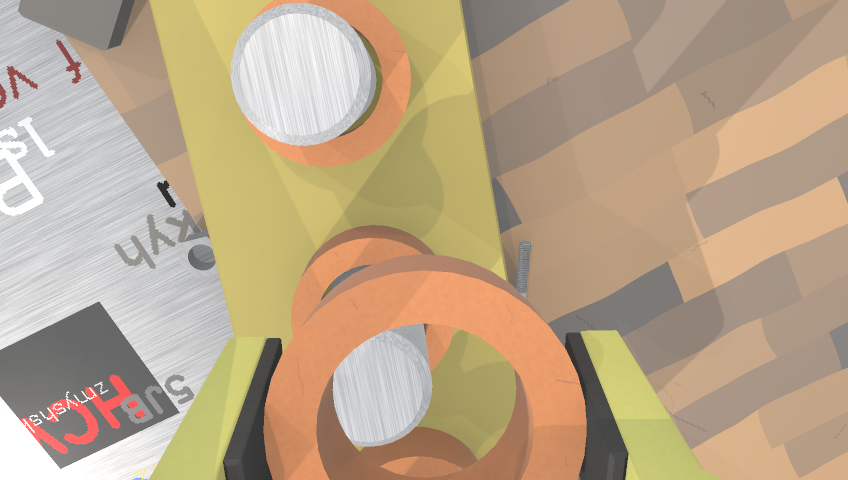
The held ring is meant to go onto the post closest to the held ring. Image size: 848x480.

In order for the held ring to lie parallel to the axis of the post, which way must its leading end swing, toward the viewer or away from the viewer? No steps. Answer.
Toward
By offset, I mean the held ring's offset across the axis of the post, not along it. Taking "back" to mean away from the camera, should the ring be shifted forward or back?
back
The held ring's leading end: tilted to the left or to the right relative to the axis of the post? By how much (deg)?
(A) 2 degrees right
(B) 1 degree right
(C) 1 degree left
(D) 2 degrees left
A
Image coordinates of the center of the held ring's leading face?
(424, 389)
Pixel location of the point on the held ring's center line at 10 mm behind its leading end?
(424, 410)
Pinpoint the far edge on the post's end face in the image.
(369, 442)
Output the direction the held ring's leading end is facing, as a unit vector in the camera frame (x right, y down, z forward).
[0.00, -0.10, 1.00]
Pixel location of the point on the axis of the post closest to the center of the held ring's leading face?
(364, 462)
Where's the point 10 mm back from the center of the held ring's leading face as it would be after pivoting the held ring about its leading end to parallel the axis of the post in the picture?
(428, 417)
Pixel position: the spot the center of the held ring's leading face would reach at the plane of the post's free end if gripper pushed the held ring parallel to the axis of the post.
(417, 331)
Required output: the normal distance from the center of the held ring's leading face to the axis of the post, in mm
15.5
